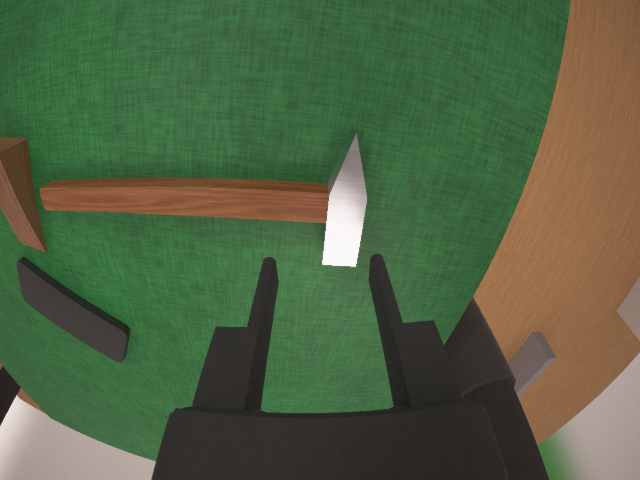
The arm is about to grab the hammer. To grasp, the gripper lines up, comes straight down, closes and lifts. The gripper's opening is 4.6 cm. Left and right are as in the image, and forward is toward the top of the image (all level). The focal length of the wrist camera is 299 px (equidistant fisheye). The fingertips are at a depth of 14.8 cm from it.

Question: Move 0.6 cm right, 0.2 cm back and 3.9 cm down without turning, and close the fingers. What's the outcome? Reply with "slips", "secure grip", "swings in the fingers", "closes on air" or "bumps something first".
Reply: secure grip

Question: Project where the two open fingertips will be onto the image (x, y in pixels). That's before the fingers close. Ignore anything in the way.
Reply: (294, 236) and (369, 234)

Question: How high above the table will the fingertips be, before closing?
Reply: 0.6 cm

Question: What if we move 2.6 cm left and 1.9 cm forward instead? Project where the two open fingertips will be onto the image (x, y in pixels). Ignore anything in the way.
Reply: (221, 239) and (317, 237)

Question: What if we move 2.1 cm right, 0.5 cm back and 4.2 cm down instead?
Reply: (319, 236) and (391, 234)

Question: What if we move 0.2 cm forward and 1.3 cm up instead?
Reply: (274, 285) and (373, 282)

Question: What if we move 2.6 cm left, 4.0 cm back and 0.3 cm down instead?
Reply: (241, 320) and (317, 320)

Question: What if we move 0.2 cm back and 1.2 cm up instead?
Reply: (275, 290) and (372, 287)
